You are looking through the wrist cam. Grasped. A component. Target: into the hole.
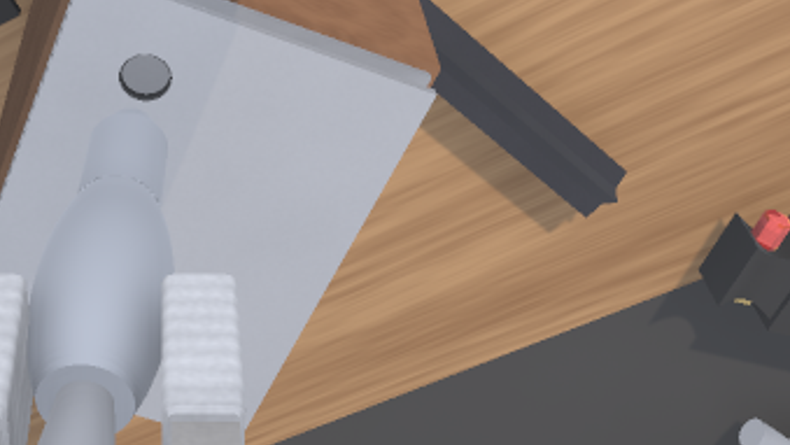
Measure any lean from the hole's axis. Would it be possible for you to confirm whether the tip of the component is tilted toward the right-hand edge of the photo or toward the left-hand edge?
It is tilted toward the right-hand edge.

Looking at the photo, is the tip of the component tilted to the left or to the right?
To the right.

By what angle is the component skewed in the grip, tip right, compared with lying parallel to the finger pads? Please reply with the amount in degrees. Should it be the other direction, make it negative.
4

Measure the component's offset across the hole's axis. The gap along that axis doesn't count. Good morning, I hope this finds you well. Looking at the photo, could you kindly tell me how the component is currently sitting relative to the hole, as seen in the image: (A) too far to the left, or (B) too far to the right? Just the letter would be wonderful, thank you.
A

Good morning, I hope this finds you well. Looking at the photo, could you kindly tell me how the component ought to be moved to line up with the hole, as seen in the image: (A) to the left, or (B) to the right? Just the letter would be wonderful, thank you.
B

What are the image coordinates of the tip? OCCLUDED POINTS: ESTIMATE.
(131, 127)

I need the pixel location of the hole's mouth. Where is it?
(145, 77)

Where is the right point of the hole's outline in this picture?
(169, 80)

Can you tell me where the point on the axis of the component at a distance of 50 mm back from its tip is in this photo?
(87, 386)

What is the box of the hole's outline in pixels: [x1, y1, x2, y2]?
[121, 56, 169, 99]

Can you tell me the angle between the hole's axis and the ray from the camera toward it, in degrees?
29°

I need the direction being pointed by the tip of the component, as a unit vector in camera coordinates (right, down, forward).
[0.06, -0.57, 0.82]

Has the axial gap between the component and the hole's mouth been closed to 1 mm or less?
No

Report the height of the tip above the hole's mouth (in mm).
11.6 mm

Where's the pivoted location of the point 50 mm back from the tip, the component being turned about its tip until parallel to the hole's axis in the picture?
(106, 386)

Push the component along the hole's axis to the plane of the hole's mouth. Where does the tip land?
(136, 85)
